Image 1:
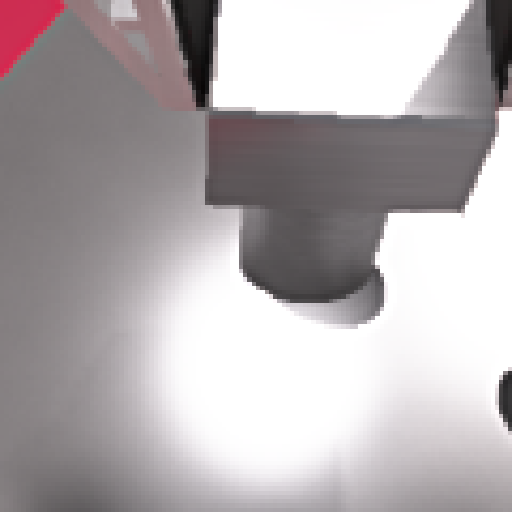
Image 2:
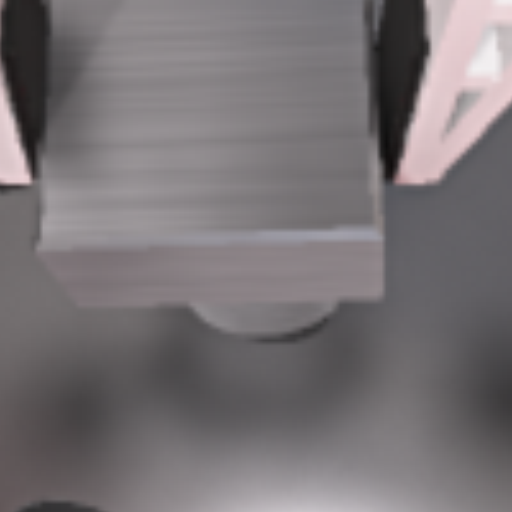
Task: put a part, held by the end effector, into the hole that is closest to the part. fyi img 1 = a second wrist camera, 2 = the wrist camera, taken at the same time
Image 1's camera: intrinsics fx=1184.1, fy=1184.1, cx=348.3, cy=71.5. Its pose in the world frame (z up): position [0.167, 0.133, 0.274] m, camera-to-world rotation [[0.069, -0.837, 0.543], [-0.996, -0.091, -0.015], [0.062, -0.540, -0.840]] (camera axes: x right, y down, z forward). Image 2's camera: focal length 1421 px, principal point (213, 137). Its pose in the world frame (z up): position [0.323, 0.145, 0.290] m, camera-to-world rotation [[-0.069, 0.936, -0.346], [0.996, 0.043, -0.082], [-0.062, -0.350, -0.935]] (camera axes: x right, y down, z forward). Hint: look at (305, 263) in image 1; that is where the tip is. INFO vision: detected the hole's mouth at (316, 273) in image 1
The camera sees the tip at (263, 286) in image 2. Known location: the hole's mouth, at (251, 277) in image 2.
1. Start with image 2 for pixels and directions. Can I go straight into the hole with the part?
No. Swing the part's tail end 2° to the right, pivoting on its tip. Twist it 30° clockwise, as seen from its tail end. Move the part 2.2 mm to the left and 1.8 mm toward the top of the picture. Then slide it straight in.
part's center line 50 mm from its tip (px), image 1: (328, 141)
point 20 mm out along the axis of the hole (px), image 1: (320, 229)
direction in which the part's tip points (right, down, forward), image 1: [-0.10, 0.53, 0.84]
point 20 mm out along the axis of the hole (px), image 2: (246, 245)
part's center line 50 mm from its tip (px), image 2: (237, 193)
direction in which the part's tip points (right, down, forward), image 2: [0.10, 0.35, 0.93]
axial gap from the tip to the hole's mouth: 0.7 mm
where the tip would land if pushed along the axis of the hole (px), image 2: (264, 287)
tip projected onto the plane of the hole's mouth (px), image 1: (305, 264)
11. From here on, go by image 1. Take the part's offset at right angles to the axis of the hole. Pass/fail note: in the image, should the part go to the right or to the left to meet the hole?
To the right
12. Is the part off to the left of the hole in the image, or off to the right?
It's off to the left.
